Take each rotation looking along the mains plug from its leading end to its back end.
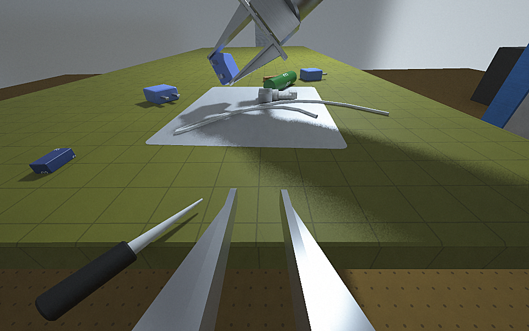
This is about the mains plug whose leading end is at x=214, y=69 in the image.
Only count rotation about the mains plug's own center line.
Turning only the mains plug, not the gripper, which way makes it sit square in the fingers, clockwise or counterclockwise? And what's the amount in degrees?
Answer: Counterclockwise, 15°
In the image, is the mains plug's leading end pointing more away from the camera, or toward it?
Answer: Toward
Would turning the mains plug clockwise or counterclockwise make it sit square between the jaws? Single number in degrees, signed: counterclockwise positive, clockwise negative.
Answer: 15
